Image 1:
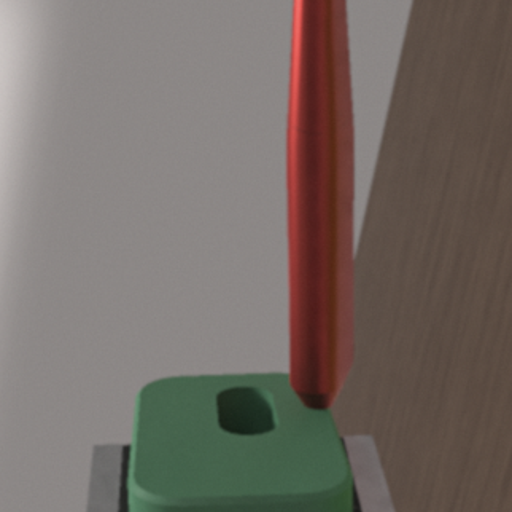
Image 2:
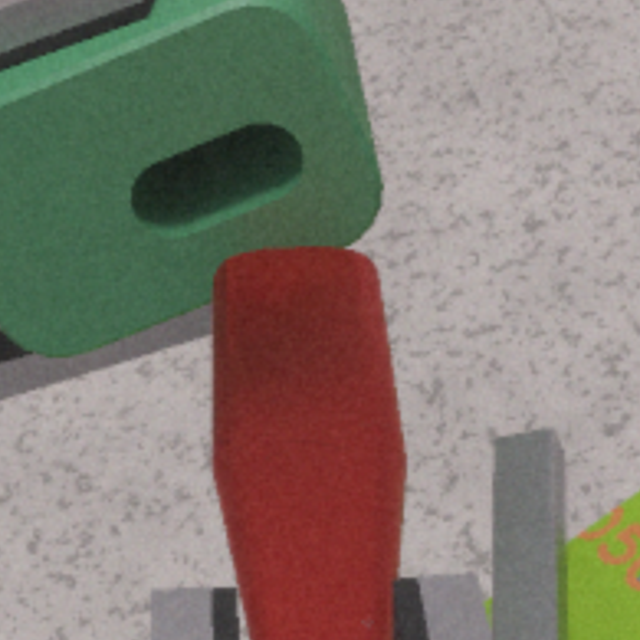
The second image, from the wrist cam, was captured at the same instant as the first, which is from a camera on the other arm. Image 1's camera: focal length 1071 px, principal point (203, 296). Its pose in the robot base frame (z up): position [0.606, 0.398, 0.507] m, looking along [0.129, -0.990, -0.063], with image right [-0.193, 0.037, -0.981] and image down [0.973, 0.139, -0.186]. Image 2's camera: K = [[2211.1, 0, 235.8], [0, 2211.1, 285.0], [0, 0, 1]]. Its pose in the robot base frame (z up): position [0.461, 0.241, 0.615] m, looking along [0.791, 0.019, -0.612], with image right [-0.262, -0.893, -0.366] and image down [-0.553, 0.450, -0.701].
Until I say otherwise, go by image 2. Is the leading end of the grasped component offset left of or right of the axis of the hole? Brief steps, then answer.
Leading end at (294, 266), hole at (217, 180)
Gap along the axis ≈ 0.2 mm
Pushed straight in, it lands at (294, 265)
Its miss has a component of 70.8 px right
Scale that way ≈ 9.91 px/mm
Offset = 70.8 / 9.91 = 7.1 mm
Final answer: right

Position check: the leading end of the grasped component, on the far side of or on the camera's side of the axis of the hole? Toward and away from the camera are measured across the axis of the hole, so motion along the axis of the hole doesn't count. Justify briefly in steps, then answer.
Image 2: leading end at (294, 266), hole at (217, 180)
Image 1: leading end at (322, 396), hole at (246, 409)
Let g be the gap along the axis, d the offset away from image 2's camera, and s the offset to the right in image 2
s ≈ 7.1 mm
In image 2 it looks 9.0 mm out along the axis: 0.41 g + 0.91 d - 0.04 s = 9.0
In image 1 it looks 1.9 mm out along the axis: 0.92 g - 0.11 d + 0.38 s = 1.9
Solving: g = 0.3 mm, d = 10.1 mm
Final answer: far side

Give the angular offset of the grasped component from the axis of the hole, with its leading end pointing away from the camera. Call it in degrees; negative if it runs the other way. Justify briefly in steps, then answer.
Leading end at (294, 266)
50 mm back along its center line: (314, 532)
If it were straight, that would be at (325, 536)
The difference has a component of 4.7 px towards the camera
At about 10.31 px/mm, that's 4.7 / 10.31 = 0.5 mm
Its rear end leans asin(0.5 / 50) = 1° that way, so its leading end points away from the camera
Final answer: +1

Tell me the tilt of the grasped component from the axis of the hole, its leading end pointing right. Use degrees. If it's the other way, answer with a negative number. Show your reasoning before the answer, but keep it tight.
Leading end at (294, 266)
50 mm back along its center line: (314, 532)
If it were straight, that would be at (325, 536)
The difference has a component of 10.5 px left
At about 12.26 px/mm, that's 10.5 / 12.26 = 0.9 mm
Its rear end leans asin(0.9 / 50) = 1° that way, so its leading end points right
Final answer: +1

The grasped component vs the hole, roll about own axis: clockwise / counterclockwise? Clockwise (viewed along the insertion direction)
clockwise
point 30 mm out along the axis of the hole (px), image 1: (243, 211)
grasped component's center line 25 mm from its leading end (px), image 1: (321, 236)
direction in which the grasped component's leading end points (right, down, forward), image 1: [0.04, 0.95, 0.31]
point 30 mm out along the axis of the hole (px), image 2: (223, 319)
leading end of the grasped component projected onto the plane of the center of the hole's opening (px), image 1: (322, 397)
